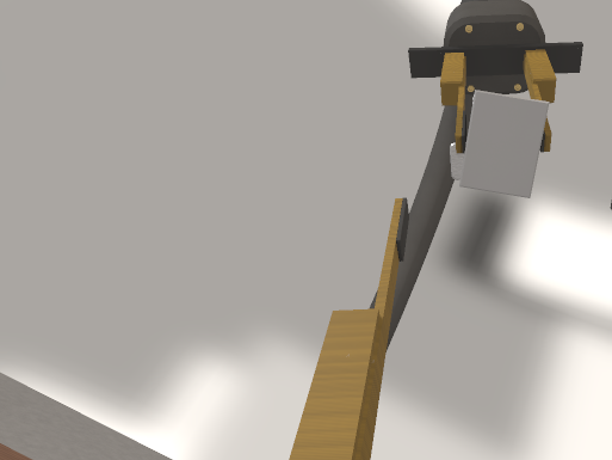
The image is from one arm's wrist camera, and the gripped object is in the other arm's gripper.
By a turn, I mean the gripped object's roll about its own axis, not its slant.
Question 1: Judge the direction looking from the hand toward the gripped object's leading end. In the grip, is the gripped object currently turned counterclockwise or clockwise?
counterclockwise
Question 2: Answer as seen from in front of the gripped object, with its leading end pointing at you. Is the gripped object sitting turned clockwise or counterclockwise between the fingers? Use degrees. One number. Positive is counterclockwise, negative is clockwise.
-11
